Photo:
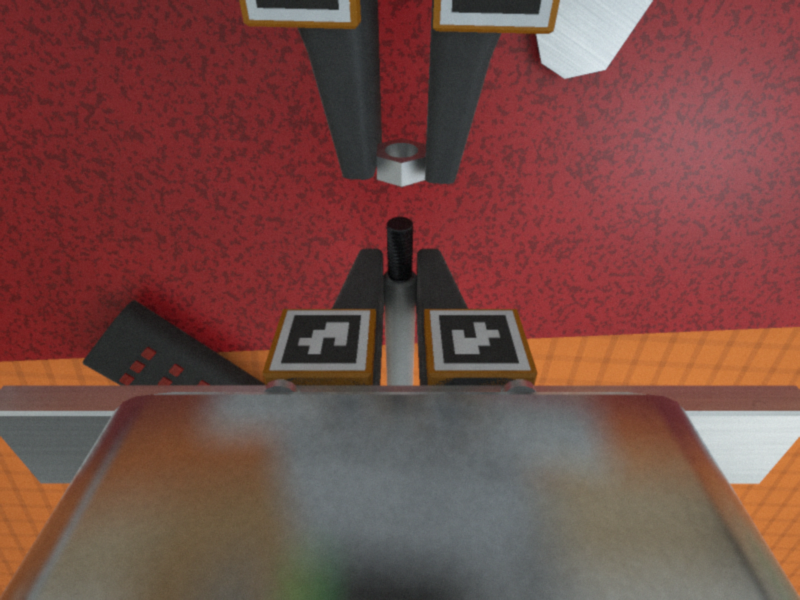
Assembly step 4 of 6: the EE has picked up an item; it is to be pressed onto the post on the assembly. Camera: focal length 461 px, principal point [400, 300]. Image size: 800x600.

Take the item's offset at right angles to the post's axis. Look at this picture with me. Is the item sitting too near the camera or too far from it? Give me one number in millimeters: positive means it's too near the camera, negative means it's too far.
-0.9 mm
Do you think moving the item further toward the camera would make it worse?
No
